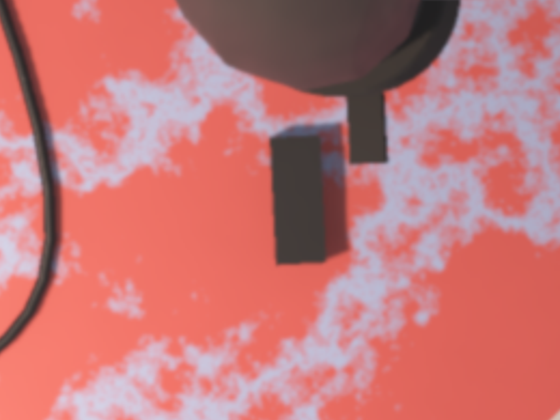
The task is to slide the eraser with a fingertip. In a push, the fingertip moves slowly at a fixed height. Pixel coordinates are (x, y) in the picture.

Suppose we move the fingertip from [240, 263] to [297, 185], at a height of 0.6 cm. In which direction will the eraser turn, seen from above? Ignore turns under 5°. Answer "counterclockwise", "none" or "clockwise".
none
